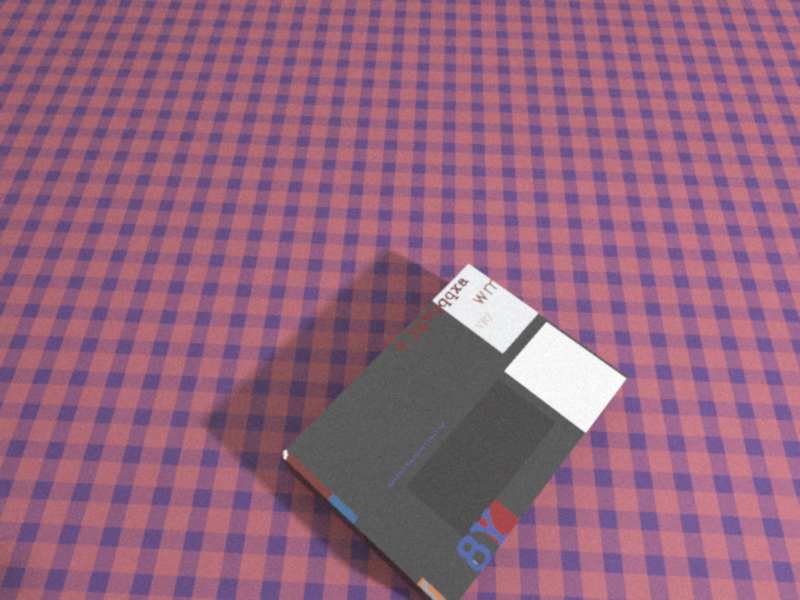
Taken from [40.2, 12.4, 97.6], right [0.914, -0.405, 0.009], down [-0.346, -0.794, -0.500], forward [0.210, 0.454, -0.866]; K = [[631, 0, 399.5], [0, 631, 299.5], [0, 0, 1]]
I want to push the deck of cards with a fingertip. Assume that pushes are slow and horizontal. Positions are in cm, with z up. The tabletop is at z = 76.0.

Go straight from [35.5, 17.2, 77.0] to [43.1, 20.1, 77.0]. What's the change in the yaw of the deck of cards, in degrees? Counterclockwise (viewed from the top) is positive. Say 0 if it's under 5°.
-22
